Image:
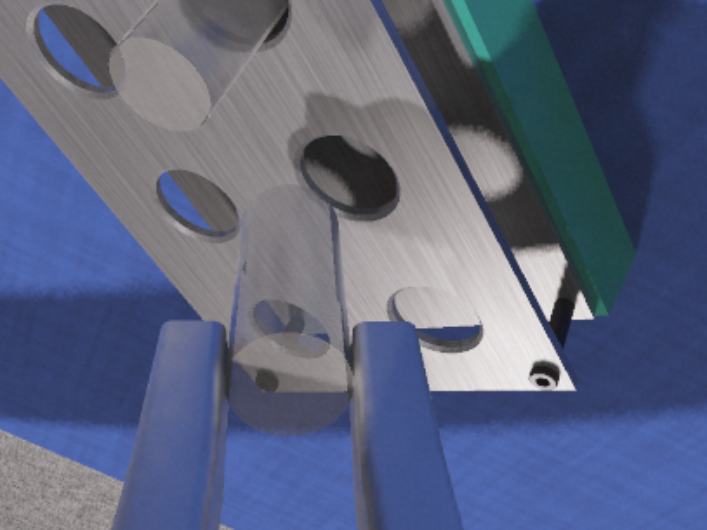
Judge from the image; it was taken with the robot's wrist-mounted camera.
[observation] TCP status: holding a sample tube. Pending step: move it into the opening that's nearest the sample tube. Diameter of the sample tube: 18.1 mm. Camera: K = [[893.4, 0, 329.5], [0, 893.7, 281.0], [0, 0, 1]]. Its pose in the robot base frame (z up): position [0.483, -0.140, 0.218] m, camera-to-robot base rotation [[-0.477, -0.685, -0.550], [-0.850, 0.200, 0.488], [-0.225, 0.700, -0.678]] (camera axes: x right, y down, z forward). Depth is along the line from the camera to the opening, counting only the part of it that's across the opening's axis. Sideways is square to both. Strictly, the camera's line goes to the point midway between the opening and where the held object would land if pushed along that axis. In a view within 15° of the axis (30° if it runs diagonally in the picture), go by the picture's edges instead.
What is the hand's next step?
Swing the sample tube's tail end 13 degrees left and 28 degrees away from the camera, pivoting on its tip. Shift the sample tube 5.1 mm right and 4.4 mm away from the camera. Then push it straight in.

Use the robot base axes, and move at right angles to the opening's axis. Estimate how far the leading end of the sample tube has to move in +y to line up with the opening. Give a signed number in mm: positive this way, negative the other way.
0.2

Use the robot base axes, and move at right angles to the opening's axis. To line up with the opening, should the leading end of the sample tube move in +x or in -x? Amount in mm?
-x, 6.8 mm

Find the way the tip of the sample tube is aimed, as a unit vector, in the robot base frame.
[-0.10, 0.35, -0.93]

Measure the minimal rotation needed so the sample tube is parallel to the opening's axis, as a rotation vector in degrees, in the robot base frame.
[-30, -6, 1]
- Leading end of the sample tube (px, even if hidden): (290, 226)
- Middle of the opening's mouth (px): (346, 180)
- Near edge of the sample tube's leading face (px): (304, 188)
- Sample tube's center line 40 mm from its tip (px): (289, 350)
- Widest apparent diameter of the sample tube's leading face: 87 px
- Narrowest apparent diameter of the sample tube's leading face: 77 px
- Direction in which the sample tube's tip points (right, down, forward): [-0.04, -0.51, 0.86]

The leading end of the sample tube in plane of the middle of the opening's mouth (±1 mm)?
No
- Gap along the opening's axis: 20.9 mm
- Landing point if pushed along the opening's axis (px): (331, 154)
